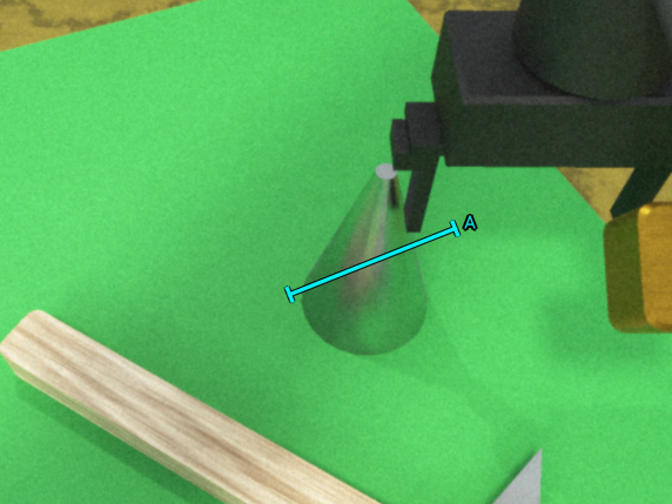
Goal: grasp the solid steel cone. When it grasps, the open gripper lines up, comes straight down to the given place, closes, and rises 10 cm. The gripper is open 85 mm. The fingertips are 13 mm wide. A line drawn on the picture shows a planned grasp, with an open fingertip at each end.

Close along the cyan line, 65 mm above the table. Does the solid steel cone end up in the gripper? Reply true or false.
false
